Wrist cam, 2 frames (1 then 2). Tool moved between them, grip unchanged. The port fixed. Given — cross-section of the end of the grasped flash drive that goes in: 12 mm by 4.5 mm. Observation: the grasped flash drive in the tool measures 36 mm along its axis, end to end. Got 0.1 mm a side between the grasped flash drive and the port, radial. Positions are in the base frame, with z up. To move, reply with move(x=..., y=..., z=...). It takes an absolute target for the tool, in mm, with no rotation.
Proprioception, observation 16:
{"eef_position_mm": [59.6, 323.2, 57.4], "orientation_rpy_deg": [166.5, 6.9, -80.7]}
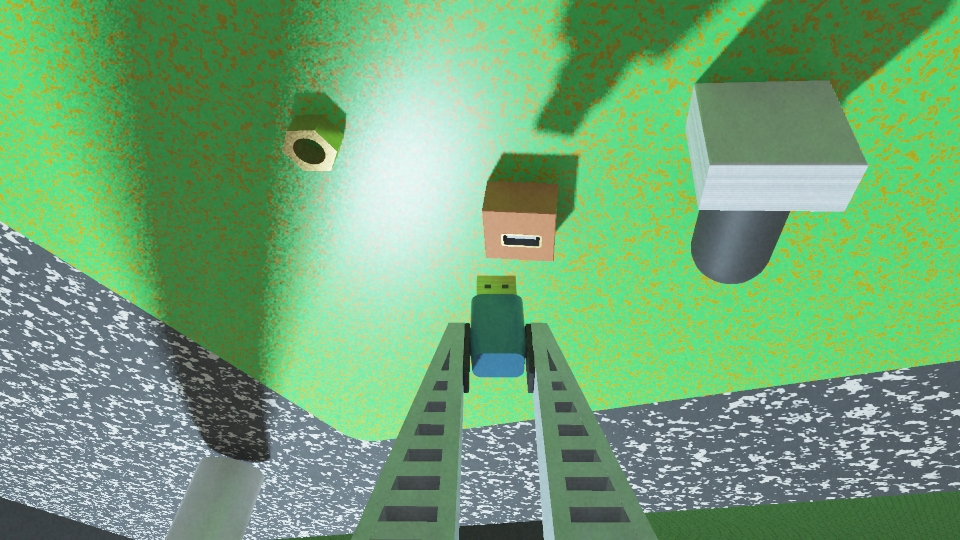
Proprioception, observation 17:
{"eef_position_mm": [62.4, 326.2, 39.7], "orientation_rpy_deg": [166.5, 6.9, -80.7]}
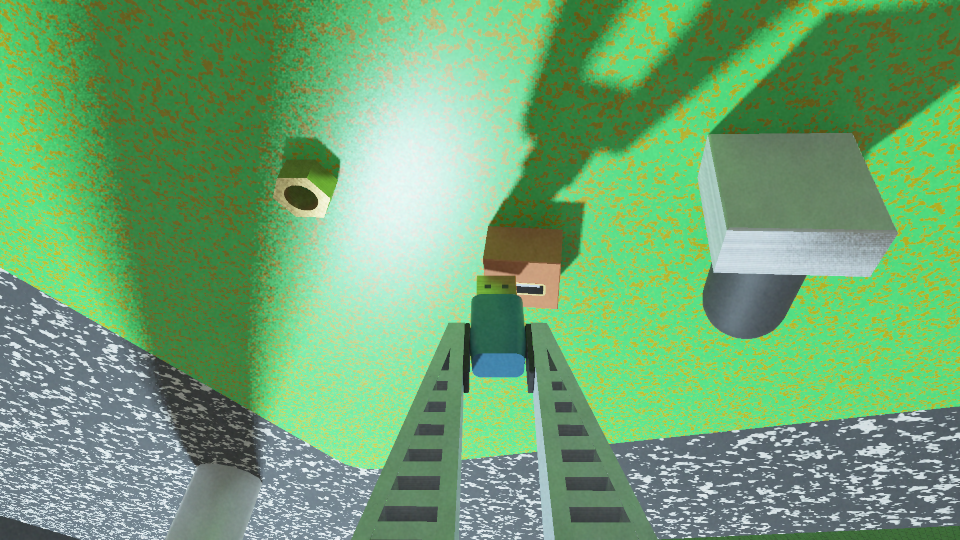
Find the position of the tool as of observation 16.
[59.6, 323.2, 57.4]
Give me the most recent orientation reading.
[166.5, 6.9, -80.7]
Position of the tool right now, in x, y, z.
[62.4, 326.2, 39.7]
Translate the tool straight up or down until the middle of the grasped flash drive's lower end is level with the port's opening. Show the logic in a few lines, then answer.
Now at [62.4, 326.2, 39.7]
Move by [0.0, 0.0, -2.7]
x: 62.4 + 0.0 = 62.4
y: 326.2 + 0.0 = 326.2
z: 39.7 - 2.7 = 37.0
=> move(x=62.4, y=326.2, z=37.0)
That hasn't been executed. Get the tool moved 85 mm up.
move(x=62.4, y=326.2, z=124.7)
